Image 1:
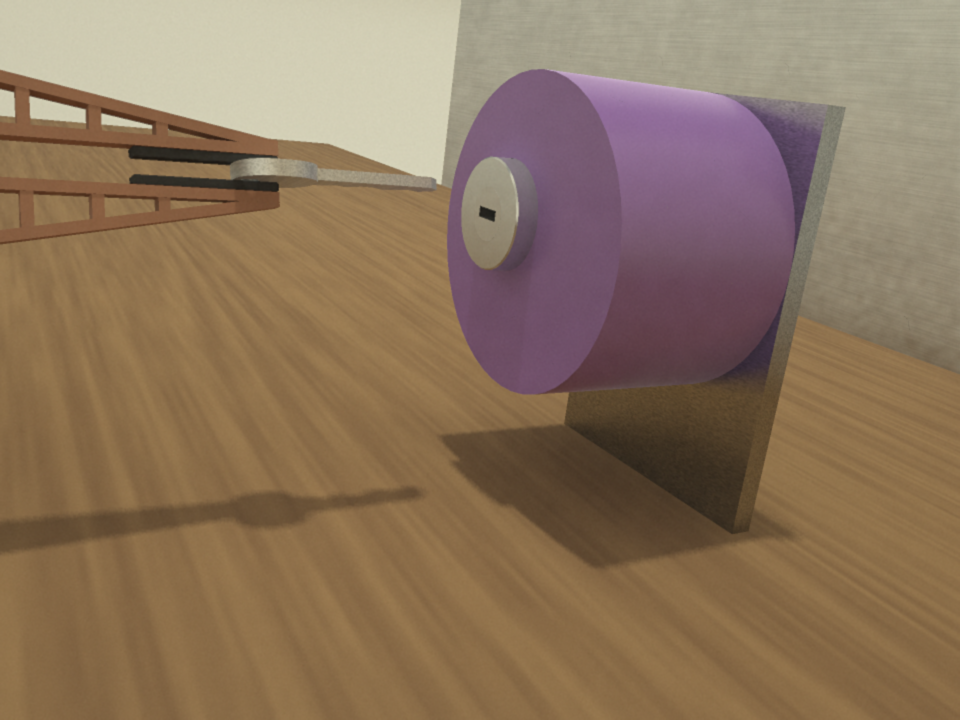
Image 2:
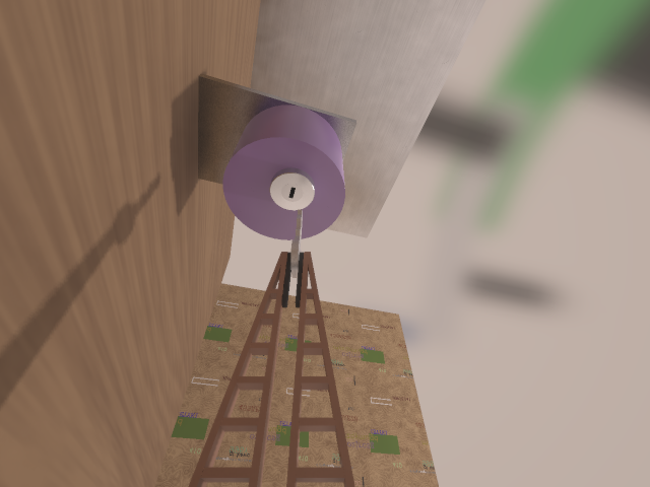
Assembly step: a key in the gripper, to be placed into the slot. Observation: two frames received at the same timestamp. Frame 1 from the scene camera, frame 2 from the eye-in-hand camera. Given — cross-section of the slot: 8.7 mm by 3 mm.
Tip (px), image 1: (434, 185)
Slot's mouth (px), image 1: (487, 213)
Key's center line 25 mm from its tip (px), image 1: (342, 178)
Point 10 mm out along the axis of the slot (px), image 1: (454, 212)
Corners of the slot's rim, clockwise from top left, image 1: (480, 205), (496, 211), (494, 222), (478, 216)
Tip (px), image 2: (300, 210)
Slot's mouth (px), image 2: (292, 192)
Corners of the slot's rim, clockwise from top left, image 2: (291, 186), (295, 187), (292, 198), (288, 197)
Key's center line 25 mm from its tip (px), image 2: (298, 237)
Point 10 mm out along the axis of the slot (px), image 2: (290, 201)
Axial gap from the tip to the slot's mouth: 17.0 mm
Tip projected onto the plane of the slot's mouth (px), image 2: (301, 195)
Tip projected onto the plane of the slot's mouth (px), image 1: (491, 189)
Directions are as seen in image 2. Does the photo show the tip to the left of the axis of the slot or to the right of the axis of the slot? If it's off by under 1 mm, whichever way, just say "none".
Right
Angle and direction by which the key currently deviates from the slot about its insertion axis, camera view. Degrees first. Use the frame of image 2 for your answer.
16° counterclockwise
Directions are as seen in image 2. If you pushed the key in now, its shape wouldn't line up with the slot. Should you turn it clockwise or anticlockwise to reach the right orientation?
Turn it clockwise.
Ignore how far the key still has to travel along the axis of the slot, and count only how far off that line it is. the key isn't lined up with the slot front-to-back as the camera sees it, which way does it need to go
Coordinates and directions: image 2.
forward, toward the camera
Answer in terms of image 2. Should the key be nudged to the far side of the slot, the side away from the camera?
No
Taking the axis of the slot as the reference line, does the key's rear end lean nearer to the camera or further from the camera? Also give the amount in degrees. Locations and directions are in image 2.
0°
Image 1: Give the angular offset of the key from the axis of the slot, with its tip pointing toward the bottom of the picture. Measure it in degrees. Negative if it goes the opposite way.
1
